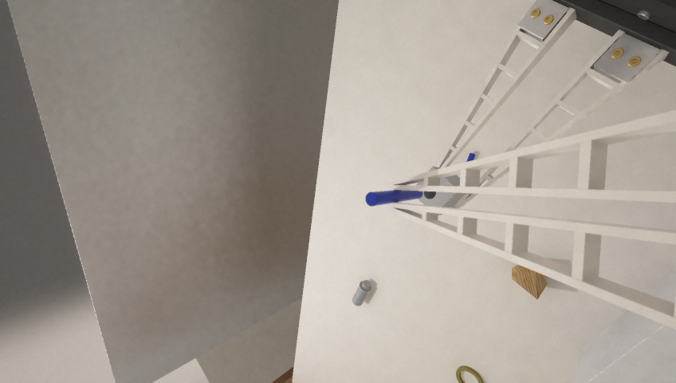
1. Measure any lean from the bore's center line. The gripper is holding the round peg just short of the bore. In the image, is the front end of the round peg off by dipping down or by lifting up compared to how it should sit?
up

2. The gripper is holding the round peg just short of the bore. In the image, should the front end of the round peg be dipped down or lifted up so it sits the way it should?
down

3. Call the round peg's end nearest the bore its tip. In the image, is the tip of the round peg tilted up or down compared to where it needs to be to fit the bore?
up

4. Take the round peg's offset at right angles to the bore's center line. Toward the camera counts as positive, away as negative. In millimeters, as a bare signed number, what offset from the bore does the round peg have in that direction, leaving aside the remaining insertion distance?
2

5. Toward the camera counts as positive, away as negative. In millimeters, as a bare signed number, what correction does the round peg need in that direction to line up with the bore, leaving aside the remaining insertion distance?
-2
